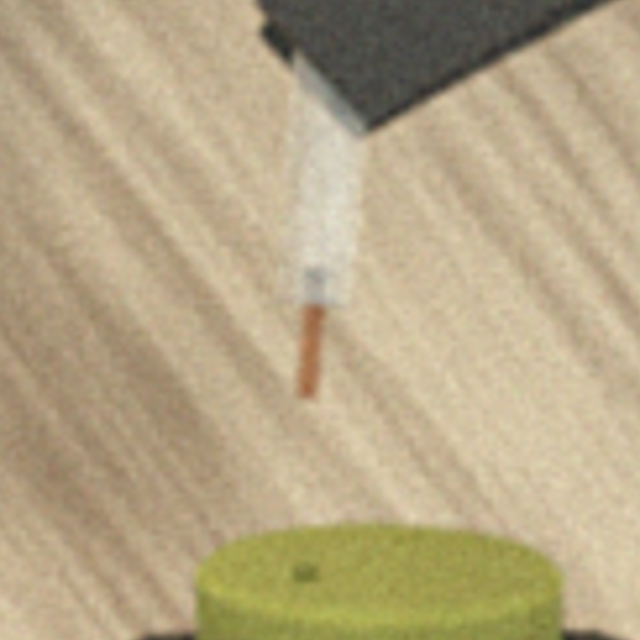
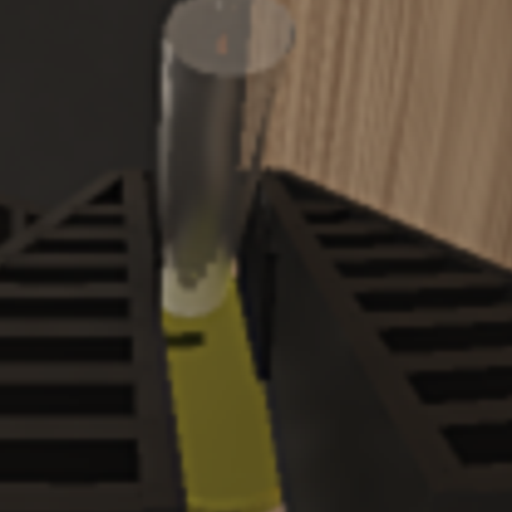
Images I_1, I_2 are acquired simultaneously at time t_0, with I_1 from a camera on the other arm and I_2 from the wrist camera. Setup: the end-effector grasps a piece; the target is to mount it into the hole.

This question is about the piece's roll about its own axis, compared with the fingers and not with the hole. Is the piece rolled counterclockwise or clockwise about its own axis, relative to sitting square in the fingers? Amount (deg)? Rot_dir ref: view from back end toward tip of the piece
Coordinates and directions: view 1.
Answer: Can't tell exactly from this view: somewhere between 12° clockwise and 18° counterclockwise. I'd look again from closer, or from another side.
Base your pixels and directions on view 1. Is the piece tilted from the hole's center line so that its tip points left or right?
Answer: Left
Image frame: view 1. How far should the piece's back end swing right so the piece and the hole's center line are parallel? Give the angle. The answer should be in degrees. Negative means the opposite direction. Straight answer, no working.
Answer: -4
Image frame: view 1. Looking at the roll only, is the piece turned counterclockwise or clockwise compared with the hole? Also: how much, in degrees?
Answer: Hard to tell from this view: somewhere between 4° clockwise and 27° counterclockwise. A closer look or another angle would help.
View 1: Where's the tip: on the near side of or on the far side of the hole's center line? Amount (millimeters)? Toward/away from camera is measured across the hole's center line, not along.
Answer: 0.0 mm
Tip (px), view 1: (306, 396)
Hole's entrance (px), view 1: (305, 573)
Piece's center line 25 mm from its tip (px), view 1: (329, 101)
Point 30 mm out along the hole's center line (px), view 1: (306, 223)
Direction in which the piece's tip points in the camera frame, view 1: [-0.08, 0.98, 0.17]
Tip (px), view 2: (187, 305)
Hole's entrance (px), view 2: (184, 340)
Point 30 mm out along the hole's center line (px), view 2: (190, 266)
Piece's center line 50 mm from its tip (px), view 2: (209, 167)
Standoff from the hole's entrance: 15.4 mm
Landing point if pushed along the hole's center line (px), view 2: (184, 340)
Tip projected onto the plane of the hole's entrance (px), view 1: (305, 573)
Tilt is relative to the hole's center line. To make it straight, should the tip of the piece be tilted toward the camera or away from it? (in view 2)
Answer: The tip should be tilted 4° toward the camera.
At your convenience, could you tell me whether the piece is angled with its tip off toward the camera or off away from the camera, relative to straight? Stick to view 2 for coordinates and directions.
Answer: Away
